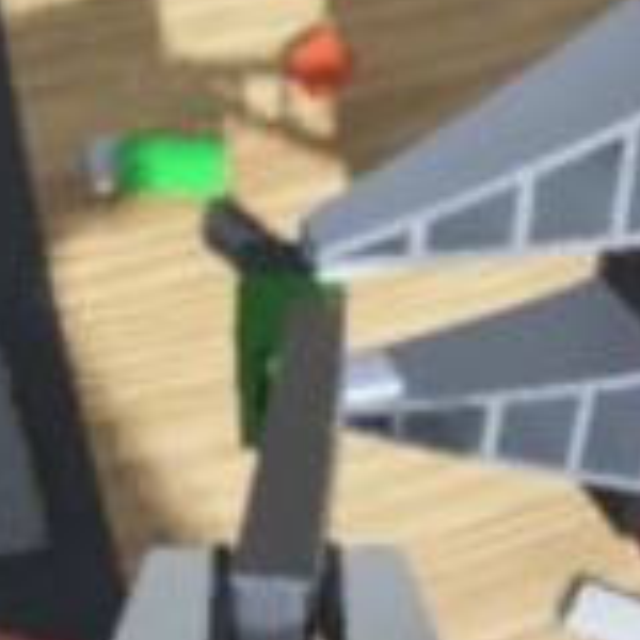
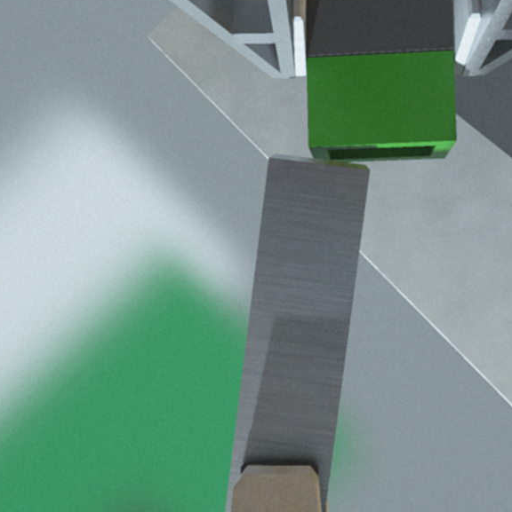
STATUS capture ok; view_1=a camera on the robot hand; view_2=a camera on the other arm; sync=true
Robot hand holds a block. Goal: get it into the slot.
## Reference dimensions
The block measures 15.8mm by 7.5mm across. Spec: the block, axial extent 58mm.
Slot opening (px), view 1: (289, 393)
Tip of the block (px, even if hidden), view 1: (318, 349)
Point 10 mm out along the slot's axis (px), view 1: (289, 440)
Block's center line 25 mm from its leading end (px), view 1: (302, 452)
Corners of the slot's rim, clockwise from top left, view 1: (254, 348), (321, 347), (323, 435), (258, 436)
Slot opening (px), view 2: (380, 153)
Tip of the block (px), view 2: (321, 160)
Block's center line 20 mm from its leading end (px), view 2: (305, 284)
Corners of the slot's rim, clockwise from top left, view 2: (327, 149), (436, 145), (430, 156), (330, 160)
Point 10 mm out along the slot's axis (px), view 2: (382, 213)
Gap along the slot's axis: 1.7 mm
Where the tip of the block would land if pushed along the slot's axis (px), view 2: (320, 150)
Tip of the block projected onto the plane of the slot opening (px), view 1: (318, 341)
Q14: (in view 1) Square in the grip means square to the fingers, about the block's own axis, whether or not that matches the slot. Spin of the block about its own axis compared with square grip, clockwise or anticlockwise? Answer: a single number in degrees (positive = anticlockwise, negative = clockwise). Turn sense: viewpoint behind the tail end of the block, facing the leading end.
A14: 0
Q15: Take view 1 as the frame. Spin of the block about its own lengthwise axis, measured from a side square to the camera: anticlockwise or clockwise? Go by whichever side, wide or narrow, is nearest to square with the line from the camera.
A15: Anticlockwise
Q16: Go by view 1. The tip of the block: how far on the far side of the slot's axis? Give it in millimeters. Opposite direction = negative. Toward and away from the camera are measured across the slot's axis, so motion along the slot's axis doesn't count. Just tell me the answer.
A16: -9.6
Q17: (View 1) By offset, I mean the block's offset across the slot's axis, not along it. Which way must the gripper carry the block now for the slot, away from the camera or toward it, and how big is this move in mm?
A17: Away from the camera, 9.6 mm.
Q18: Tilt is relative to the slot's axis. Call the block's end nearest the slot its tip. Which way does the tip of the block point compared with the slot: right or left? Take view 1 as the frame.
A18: Right
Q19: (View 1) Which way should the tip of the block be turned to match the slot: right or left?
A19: Left
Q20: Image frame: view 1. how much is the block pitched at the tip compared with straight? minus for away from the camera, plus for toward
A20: -9°
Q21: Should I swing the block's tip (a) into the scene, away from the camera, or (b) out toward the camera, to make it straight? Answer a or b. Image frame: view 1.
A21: b
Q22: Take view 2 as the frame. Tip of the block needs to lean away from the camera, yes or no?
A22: Yes
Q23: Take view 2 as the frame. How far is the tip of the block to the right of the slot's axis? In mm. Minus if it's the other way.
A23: -9.7
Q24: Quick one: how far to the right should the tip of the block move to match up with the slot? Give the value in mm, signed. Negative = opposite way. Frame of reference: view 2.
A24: +9.7
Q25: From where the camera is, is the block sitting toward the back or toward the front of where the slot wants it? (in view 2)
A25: front
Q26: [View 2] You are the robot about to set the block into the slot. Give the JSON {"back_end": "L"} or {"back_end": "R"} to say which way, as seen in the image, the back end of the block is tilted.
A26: {"back_end": "L"}
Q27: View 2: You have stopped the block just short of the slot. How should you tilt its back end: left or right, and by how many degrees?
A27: Right, 9°
